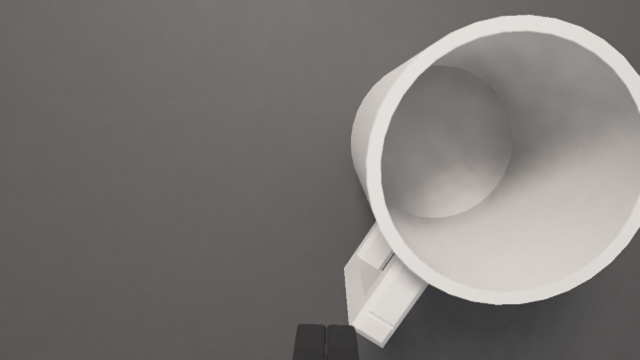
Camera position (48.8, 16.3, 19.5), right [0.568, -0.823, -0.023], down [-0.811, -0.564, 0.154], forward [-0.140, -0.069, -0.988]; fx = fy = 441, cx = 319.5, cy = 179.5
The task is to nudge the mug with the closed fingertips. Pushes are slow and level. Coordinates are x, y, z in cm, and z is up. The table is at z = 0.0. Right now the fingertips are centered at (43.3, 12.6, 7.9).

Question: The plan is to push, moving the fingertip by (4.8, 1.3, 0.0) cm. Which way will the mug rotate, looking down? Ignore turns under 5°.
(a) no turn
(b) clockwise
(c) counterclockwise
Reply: b

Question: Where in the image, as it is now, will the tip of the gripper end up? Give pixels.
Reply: (389, 182)

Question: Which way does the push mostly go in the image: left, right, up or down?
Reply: up

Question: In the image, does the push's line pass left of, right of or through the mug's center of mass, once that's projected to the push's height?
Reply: Left of it
